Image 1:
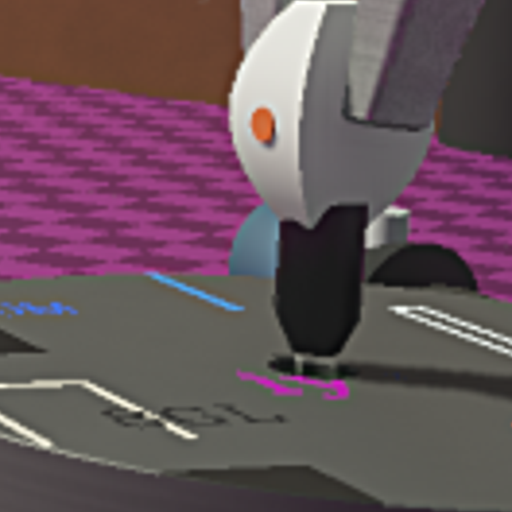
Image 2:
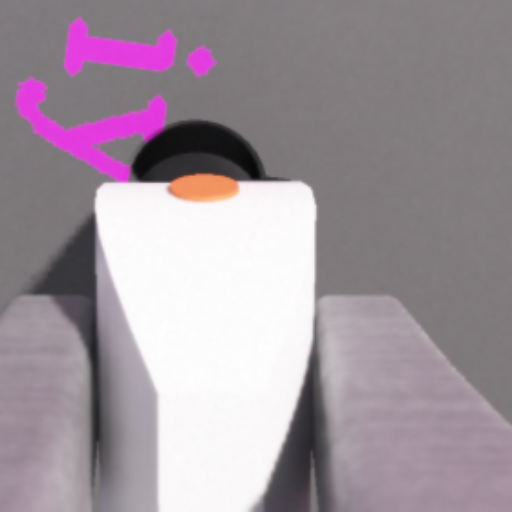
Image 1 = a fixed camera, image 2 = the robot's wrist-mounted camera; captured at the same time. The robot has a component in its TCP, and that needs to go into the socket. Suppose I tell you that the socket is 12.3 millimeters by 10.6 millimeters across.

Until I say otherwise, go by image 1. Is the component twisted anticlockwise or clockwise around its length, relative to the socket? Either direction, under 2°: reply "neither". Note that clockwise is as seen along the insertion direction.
Anticlockwise

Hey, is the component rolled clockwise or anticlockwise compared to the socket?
Anticlockwise

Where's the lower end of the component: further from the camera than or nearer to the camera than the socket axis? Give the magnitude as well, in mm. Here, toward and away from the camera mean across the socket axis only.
0 mm

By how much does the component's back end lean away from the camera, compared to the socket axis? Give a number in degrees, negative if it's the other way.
1
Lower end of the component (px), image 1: (315, 351)
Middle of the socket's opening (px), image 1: (313, 368)
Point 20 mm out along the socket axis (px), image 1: (326, 207)
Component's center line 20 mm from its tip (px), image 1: (327, 189)
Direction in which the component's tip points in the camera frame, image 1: [-0.06, 0.99, 0.09]
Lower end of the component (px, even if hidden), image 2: (194, 198)
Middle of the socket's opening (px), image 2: (194, 189)
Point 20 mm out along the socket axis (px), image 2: (196, 287)
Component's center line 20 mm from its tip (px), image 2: (201, 300)
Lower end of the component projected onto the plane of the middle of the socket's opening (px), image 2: (194, 189)
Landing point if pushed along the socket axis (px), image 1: (313, 368)
